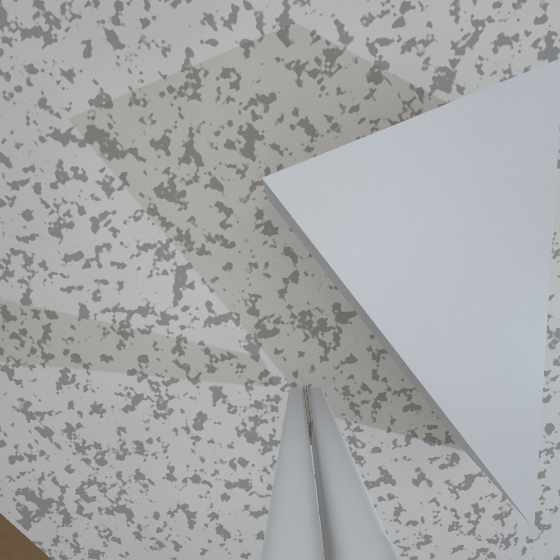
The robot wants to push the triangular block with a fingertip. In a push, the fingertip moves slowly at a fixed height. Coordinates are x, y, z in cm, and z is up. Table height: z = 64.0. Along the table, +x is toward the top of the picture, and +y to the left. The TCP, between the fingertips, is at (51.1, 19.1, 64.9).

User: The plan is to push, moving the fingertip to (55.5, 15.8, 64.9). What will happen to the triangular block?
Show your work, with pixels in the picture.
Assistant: The push goes from (305, 396) to (407, 271).
In the picture, it goes mostly up.
The center of mass is at (425, 269). Projected to the push's height, it's at (415, 267).
The push's line passes through the center of mass.
Pushing up, through the center of mass, slides it with almost no turn.
Answer: It slides along with almost no turn.
